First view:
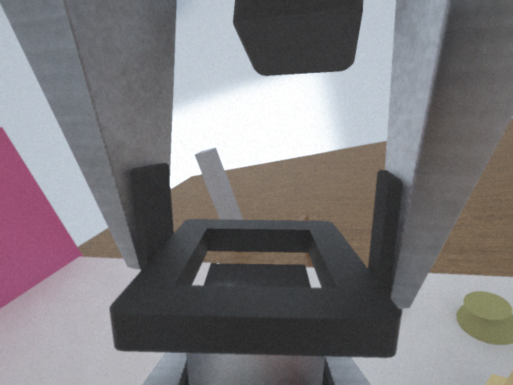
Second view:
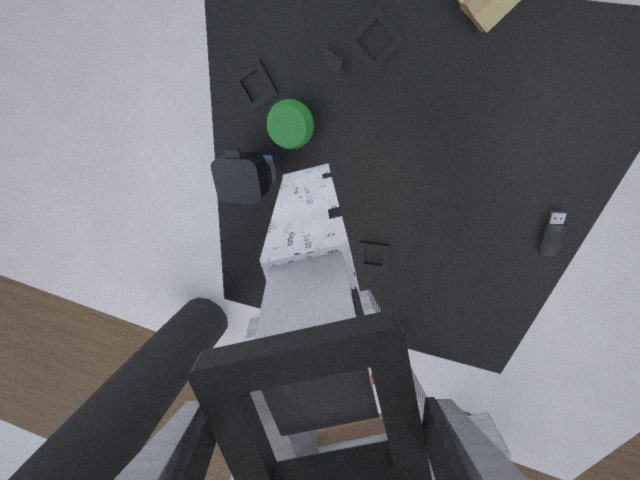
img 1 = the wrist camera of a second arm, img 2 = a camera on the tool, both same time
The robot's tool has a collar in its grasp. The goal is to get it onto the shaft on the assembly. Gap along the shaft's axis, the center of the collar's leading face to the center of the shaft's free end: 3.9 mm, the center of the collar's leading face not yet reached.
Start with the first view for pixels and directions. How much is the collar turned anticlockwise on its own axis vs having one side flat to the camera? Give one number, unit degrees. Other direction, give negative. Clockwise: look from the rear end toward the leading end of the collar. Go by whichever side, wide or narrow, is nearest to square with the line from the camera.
-1
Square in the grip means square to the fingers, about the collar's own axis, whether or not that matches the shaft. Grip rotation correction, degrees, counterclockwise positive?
-13°
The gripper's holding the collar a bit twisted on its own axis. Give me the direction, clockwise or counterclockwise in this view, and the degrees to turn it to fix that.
Clockwise, 13°
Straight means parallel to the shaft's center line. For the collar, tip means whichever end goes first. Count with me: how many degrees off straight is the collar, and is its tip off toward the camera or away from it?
5 degrees, toward the camera.
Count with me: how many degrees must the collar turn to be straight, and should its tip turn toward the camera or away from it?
5 degrees, away from the camera.
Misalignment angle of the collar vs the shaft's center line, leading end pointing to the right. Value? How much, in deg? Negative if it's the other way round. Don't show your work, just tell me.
0
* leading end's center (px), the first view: (256, 278)
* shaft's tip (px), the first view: (256, 295)
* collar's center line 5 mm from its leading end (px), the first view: (256, 254)
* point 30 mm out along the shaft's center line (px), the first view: (256, 140)
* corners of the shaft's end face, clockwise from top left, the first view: (210, 263), (305, 264), (326, 344), (184, 341)
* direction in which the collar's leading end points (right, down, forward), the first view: [-0.01, 0.98, 0.22]
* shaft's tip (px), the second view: (317, 391)
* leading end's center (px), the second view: (318, 407)
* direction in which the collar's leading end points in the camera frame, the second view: [-0.01, -0.33, 0.95]
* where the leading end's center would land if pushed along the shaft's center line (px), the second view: (317, 391)
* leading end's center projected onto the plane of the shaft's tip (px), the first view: (256, 295)
